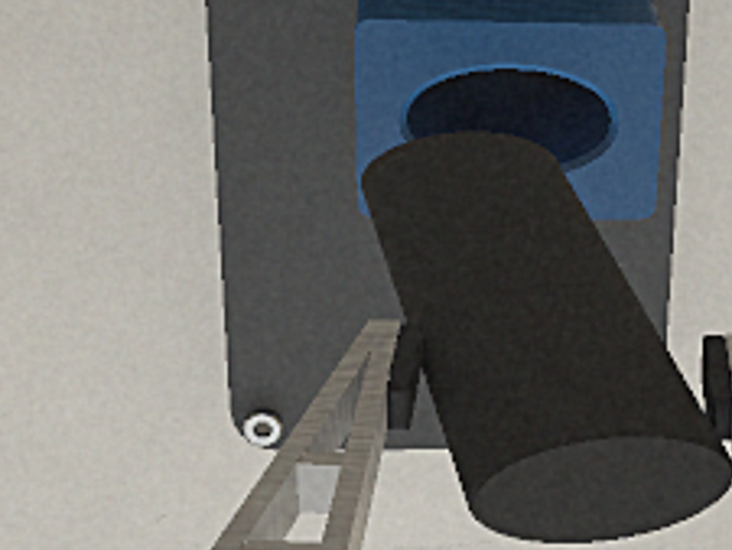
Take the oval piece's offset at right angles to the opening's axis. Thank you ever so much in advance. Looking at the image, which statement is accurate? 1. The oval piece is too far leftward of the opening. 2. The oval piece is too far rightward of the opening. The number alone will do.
1
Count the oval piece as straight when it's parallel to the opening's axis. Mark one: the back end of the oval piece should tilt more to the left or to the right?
left
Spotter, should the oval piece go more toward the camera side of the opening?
No
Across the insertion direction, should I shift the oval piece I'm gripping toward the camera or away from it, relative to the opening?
I should shift it away from the camera.
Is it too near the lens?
Yes
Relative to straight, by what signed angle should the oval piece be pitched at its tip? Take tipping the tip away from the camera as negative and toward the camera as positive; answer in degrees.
-3°
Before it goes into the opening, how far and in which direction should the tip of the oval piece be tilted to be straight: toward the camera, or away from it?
3° away from the camera
